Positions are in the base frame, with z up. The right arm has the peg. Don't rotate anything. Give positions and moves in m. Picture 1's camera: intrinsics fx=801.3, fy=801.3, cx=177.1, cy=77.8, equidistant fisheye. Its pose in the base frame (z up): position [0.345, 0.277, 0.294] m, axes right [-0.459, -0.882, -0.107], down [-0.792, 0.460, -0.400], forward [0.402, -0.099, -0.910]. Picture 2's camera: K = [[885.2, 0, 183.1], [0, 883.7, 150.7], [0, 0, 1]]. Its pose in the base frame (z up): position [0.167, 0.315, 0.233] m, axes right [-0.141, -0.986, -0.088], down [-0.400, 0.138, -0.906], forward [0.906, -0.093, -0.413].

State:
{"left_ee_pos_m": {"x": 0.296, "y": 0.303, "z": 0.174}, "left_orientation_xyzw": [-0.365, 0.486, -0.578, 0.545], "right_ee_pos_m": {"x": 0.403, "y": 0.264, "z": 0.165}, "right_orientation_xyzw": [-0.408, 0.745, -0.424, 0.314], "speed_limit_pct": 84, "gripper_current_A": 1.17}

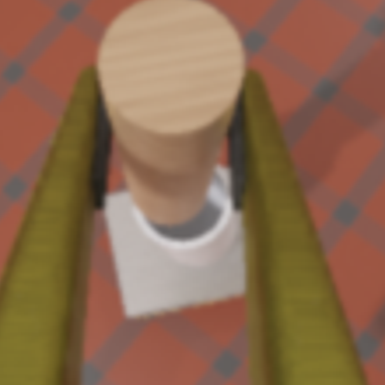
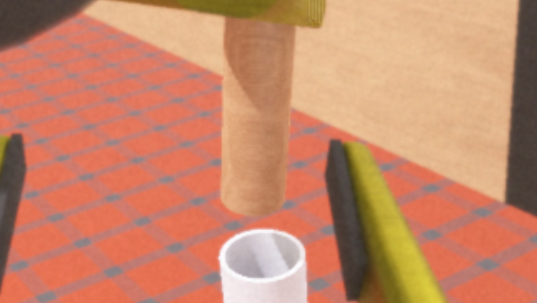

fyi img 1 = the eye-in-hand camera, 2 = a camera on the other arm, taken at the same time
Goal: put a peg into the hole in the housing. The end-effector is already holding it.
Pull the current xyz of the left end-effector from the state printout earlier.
{"x": 0.296, "y": 0.303, "z": 0.174}
